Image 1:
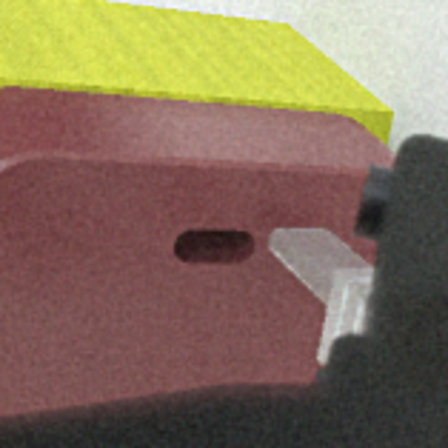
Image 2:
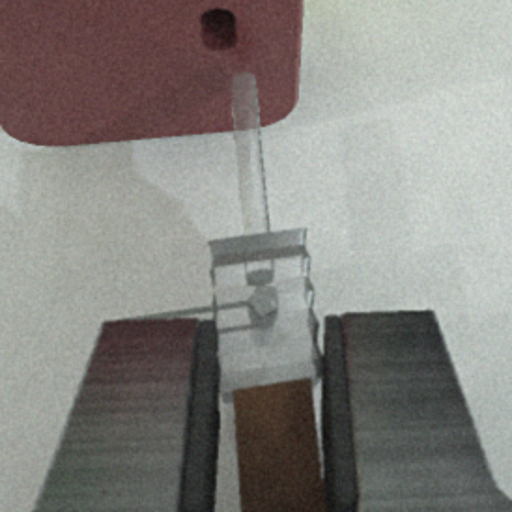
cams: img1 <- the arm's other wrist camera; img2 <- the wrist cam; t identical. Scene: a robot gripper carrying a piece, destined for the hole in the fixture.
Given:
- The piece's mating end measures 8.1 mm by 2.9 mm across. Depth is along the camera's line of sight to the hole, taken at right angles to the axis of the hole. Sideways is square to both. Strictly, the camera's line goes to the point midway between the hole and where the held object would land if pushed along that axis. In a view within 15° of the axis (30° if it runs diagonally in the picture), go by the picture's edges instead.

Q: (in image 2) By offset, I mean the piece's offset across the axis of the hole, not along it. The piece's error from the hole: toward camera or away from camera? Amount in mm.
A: Away from camera, 8.4 mm.
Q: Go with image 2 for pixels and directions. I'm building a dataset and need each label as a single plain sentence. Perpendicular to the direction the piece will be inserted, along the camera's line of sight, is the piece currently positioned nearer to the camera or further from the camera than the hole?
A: It is positioned further from the camera.
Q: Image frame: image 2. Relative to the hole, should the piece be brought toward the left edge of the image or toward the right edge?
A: It should be brought toward the left edge.
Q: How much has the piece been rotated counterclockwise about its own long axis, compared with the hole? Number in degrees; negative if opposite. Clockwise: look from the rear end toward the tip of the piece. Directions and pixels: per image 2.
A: -1
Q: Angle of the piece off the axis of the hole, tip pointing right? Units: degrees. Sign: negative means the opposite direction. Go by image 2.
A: -2
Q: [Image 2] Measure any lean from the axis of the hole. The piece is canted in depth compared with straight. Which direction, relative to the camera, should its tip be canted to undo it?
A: Away from the camera
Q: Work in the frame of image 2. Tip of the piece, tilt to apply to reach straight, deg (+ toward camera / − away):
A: -4°
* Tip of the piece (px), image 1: (300, 240)
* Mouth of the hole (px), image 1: (215, 246)
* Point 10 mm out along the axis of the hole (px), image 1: (244, 287)
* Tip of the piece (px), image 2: (243, 86)
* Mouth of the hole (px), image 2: (218, 30)
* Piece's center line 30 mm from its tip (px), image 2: (267, 363)
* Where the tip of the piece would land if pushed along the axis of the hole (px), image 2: (241, 64)
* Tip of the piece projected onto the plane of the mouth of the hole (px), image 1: (291, 228)
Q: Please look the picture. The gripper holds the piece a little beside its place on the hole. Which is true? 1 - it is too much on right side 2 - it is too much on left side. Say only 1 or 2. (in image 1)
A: 1
